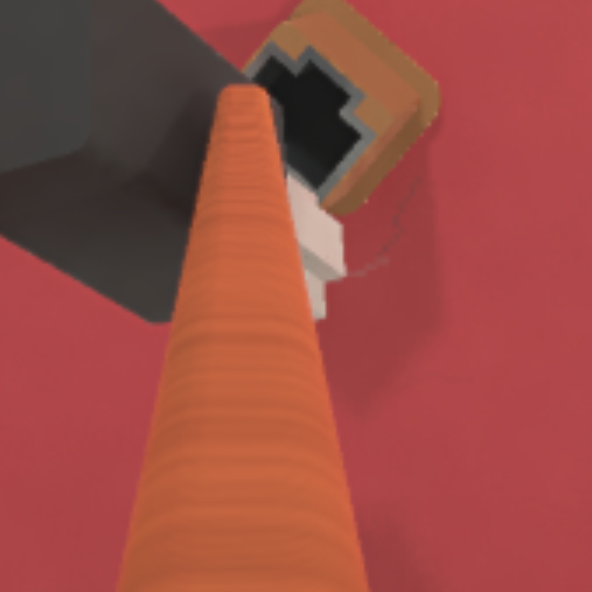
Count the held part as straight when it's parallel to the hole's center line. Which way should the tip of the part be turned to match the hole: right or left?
Left
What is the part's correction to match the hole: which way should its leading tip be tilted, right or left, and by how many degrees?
Left, 13 degrees
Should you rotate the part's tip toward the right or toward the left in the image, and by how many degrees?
Toward the left, 13°
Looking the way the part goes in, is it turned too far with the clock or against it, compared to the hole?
With it
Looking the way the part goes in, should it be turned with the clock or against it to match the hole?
Against it
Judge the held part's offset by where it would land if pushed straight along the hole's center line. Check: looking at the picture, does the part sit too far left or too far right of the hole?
Too far right
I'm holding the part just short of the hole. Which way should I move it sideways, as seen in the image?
Left.
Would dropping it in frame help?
No
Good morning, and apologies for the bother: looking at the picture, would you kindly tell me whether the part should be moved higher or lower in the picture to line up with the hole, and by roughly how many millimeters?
Higher, by 11.6 mm
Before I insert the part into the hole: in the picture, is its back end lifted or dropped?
Lifted
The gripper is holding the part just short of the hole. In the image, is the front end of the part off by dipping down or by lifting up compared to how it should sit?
down
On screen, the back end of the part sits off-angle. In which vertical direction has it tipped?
Up
